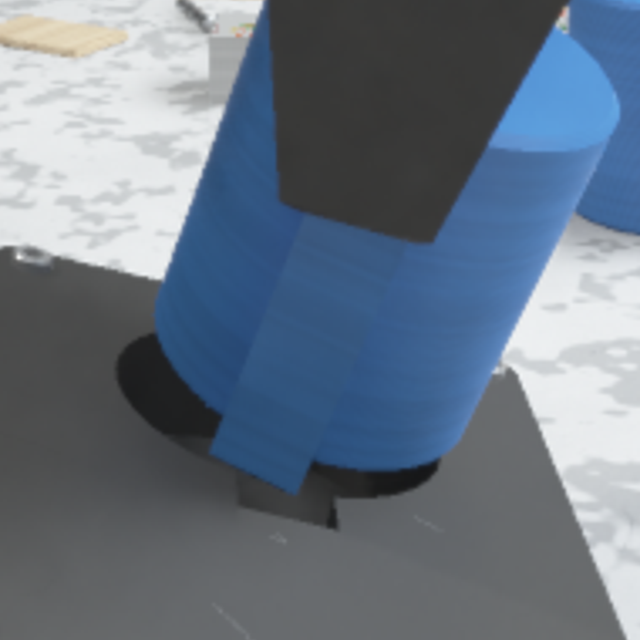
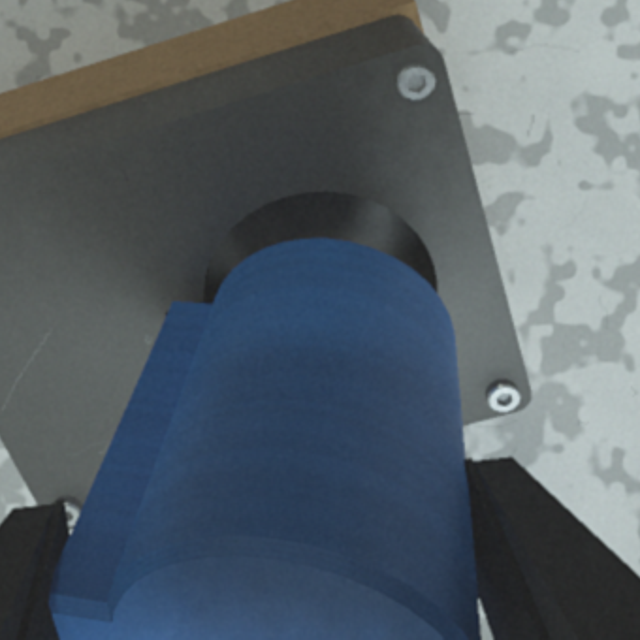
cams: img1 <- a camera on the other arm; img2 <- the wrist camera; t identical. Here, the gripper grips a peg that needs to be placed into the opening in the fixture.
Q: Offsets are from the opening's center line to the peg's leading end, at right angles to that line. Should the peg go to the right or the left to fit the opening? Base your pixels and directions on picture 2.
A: It should go to the left.

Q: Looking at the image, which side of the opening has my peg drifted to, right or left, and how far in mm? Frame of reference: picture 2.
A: Right, 1.1 mm

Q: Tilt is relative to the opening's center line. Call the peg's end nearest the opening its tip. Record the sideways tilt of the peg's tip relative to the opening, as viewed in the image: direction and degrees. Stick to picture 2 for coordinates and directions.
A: Right, 11°

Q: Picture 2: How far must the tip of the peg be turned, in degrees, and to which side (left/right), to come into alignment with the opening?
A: 11 degrees, left

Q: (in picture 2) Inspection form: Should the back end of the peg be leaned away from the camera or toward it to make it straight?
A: The back end should be leaned 6° toward the camera.

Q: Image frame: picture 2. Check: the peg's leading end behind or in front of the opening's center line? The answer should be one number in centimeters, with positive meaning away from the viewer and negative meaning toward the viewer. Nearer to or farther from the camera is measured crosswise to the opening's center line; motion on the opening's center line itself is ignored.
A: +0.22

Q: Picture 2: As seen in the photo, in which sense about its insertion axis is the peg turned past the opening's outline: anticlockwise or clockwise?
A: clockwise
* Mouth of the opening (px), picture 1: (276, 405)
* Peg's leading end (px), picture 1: (307, 360)
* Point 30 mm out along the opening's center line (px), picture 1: (336, 192)
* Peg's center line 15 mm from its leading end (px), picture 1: (347, 267)
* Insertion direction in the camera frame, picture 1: [-0.19, 0.94, 0.30]
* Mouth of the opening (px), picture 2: (320, 297)
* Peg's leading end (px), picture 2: (331, 332)
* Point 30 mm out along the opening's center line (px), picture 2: (335, 432)
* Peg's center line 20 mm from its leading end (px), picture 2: (317, 437)
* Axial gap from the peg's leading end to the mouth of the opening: 0.69 cm
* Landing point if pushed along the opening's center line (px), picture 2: (328, 307)
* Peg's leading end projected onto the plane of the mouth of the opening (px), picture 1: (294, 407)

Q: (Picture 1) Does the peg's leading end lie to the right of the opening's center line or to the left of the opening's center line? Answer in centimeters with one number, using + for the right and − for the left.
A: +0.22

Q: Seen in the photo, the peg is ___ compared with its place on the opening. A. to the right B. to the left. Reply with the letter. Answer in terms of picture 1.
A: A
